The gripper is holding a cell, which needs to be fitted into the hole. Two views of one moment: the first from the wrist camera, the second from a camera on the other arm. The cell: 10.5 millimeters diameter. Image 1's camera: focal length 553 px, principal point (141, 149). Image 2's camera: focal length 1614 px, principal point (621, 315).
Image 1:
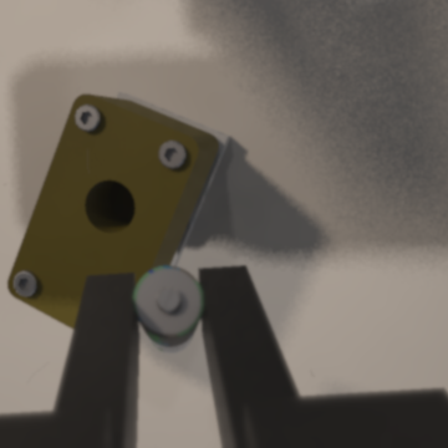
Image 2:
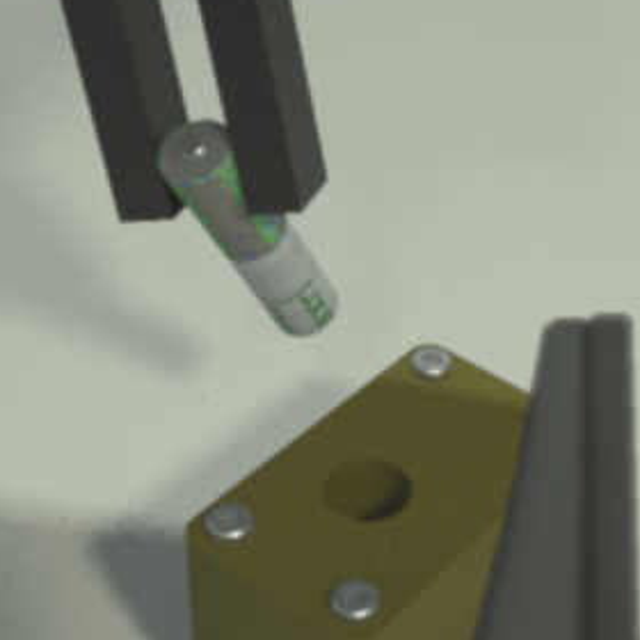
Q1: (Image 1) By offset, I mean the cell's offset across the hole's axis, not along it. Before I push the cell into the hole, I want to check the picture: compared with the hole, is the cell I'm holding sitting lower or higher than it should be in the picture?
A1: lower

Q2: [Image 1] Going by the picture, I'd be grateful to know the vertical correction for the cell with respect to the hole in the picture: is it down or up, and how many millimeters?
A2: Up, 24.7 mm

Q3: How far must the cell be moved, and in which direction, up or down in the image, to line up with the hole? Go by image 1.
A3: 24.7 mm up

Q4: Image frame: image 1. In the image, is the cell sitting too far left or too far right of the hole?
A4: Right

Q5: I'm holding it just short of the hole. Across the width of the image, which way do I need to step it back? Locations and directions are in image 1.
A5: To the left.

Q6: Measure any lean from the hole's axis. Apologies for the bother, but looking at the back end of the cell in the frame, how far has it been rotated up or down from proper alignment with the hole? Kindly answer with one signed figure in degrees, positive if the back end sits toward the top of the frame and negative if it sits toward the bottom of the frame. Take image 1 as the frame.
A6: +25.3°

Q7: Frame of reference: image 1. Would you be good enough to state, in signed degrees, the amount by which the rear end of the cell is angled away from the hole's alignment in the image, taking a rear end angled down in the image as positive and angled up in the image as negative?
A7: -25.3°

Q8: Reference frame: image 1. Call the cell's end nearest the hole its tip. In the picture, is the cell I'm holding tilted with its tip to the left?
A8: Yes
